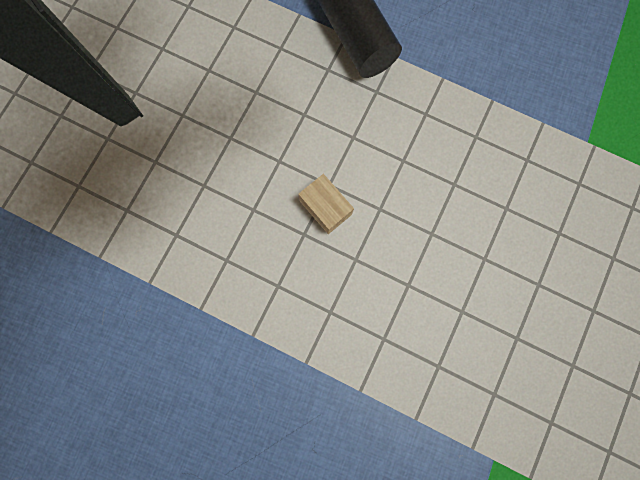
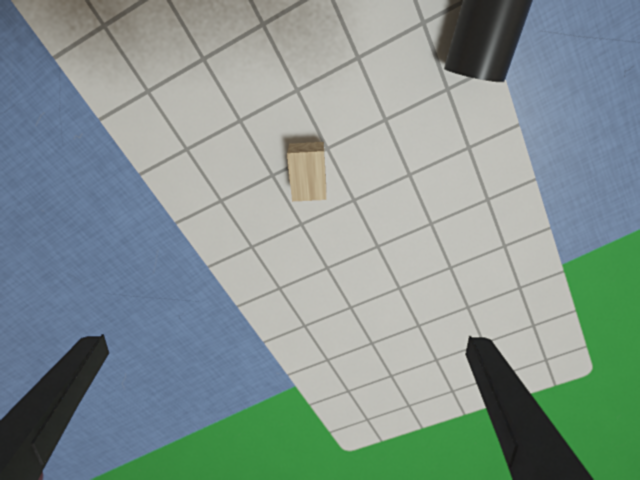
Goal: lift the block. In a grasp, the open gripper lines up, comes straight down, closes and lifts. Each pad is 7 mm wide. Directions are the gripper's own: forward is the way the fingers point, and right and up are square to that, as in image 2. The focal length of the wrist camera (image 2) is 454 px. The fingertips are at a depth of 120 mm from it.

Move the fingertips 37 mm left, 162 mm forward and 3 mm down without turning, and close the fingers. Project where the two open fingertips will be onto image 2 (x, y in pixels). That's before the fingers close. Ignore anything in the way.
(162, 158) and (325, 157)

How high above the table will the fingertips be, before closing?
13 mm

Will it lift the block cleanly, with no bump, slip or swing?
No.
